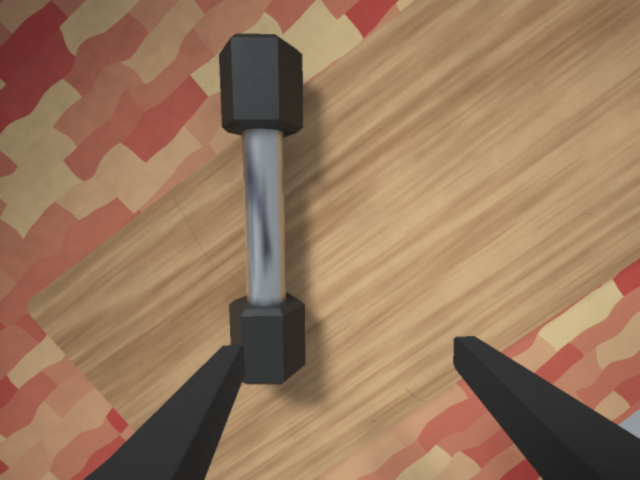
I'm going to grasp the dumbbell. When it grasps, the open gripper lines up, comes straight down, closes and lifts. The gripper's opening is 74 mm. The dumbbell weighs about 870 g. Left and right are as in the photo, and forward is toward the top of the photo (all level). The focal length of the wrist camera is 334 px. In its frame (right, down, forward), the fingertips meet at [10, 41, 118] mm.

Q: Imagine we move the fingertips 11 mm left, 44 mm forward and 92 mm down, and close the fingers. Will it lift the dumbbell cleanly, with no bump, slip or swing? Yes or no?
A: No

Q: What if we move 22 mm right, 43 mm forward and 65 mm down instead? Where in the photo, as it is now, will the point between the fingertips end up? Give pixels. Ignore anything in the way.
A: [378, 219]

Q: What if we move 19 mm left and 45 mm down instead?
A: [300, 311]

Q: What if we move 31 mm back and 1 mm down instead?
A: [347, 433]

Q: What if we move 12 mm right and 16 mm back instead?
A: [382, 396]
